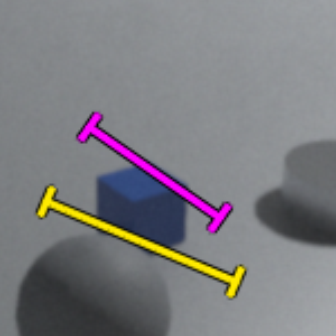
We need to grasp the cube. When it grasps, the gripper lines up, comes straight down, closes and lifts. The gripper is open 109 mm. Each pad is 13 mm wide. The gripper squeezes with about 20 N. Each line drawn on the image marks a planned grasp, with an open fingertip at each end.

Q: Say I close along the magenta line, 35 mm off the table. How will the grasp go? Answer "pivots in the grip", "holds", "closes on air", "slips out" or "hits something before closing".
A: closes on air
